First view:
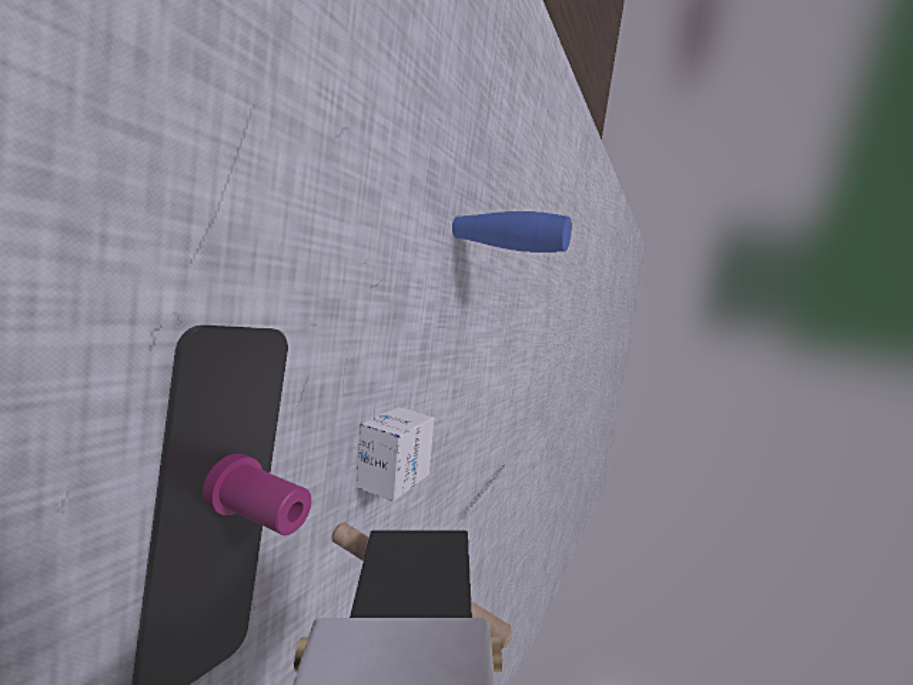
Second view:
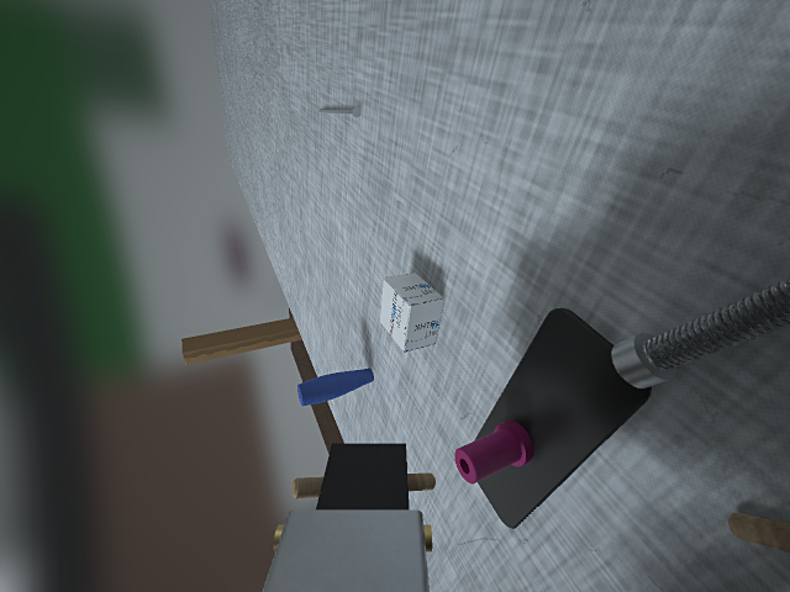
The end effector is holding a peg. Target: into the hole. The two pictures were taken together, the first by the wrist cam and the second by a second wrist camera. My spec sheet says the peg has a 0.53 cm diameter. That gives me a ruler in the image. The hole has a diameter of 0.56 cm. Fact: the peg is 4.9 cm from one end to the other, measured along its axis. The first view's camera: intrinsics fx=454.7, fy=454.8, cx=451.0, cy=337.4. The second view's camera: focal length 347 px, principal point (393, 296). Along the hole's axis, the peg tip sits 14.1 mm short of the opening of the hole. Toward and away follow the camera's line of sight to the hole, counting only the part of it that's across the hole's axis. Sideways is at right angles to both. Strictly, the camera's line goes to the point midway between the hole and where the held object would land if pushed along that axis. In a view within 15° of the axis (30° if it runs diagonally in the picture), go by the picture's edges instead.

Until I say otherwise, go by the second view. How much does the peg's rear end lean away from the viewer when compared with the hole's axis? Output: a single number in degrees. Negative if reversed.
-13
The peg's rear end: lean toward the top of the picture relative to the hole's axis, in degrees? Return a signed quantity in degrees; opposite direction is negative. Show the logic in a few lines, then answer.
Tip at (432, 481)
30 mm back along its center line: (353, 485)
If it were straight, that would be at (353, 519)
The difference has a component of 30.2 px toward the top of the picture
At about 3.56 px/mm, that's 30.2 / 3.56 = 8.5 mm
Its rear end leans asin(8.5 / 30) = 16° that way, so its tip points toward the bottom of the picture
So: +16
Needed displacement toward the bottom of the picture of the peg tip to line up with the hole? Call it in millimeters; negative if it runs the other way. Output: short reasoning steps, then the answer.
Tip at (432, 481), hole at (464, 466)
Gap along the axis ≈ 14.1 mm
Pushed straight in, it lands at (464, 466)
Its miss has a component of 0.2 px toward the top of the picture
Scale that way ≈ 3.05 px/mm
Offset = 0.2 / 3.05 = 0.1 mm
So: +0.1
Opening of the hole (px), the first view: (295, 511)
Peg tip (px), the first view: (335, 530)
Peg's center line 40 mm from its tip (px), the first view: (474, 617)
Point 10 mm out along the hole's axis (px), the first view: (323, 524)
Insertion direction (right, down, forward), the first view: [-0.88, -0.17, 0.44]
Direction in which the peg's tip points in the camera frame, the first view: [-0.88, -0.43, 0.20]
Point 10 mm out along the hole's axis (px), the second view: (442, 476)
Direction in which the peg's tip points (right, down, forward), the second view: [0.88, 0.19, 0.44]
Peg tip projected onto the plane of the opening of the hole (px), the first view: (295, 511)
